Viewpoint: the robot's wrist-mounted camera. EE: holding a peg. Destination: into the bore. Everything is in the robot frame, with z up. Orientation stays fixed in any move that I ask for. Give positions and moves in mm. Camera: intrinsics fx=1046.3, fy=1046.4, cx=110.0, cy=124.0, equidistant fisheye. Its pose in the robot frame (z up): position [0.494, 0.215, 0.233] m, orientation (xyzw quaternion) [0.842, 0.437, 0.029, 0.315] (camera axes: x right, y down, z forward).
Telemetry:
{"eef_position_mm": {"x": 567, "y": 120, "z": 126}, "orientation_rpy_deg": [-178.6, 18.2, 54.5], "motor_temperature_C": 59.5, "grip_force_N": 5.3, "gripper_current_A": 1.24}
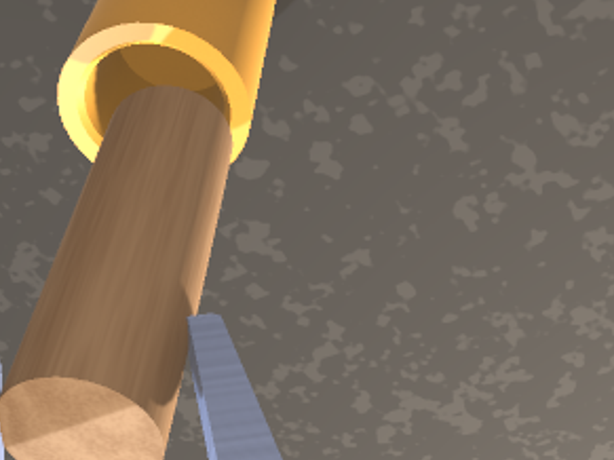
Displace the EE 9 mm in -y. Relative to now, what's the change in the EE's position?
{"x": 0, "y": -9, "z": 0}
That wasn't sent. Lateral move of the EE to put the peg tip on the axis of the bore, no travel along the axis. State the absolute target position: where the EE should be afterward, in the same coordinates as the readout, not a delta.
{"x": 565, "y": 115, "z": 126}
